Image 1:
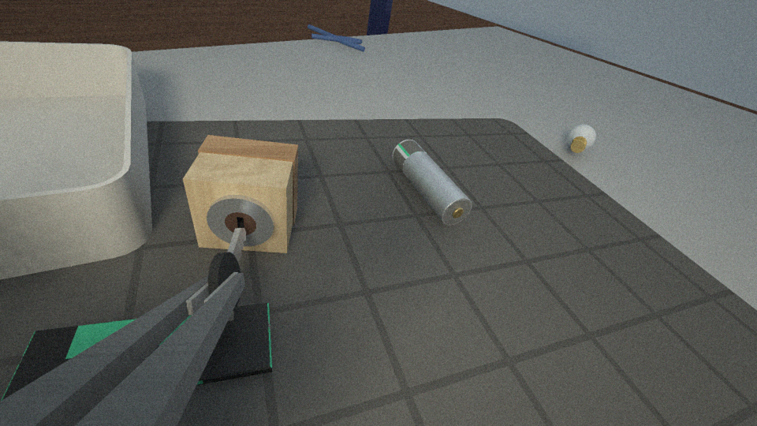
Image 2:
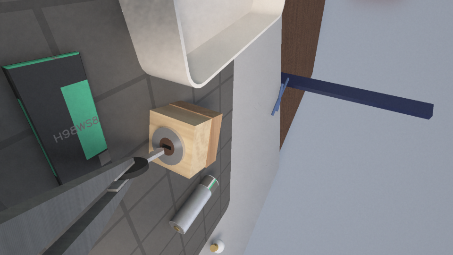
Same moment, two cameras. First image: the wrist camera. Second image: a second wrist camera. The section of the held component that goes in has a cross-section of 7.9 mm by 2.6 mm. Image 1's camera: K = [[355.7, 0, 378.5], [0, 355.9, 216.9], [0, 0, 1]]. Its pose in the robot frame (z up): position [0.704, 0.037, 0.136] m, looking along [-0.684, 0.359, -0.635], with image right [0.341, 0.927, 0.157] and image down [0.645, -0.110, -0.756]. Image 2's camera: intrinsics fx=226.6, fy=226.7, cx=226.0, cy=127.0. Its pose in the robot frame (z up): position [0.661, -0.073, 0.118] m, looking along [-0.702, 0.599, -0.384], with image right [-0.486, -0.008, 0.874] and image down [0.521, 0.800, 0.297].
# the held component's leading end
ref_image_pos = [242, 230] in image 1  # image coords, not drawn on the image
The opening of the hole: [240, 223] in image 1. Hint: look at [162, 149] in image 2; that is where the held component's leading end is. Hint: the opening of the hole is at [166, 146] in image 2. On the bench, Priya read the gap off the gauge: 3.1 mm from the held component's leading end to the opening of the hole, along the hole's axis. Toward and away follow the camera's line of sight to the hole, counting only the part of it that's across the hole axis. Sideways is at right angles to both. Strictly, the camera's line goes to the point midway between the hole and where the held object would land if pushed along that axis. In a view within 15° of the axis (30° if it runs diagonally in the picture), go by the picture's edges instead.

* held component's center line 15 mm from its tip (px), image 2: [147, 157]
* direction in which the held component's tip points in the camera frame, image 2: [0.45, -0.29, 0.84]
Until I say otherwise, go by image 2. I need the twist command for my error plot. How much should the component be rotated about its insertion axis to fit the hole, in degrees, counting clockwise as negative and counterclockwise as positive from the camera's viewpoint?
-12°
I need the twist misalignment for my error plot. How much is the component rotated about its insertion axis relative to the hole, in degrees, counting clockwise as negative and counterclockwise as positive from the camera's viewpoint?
12°
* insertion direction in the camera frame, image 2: [0.46, -0.26, 0.85]
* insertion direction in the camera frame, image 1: [-0.06, -0.65, 0.76]
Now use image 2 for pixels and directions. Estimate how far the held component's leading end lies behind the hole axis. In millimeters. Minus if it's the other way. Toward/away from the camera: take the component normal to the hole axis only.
+1.5
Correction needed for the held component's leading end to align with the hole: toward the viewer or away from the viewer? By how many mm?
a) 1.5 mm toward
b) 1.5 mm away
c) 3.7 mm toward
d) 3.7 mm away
a
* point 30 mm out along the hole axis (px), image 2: [133, 163]
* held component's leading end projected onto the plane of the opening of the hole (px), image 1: [243, 225]
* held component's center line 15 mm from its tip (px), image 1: [234, 254]
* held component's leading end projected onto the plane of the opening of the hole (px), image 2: [165, 147]
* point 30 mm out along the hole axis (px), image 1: [222, 274]
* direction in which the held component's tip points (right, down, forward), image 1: [-0.08, -0.64, 0.76]
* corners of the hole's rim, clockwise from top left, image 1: [236, 216], [243, 217], [244, 230], [238, 230]
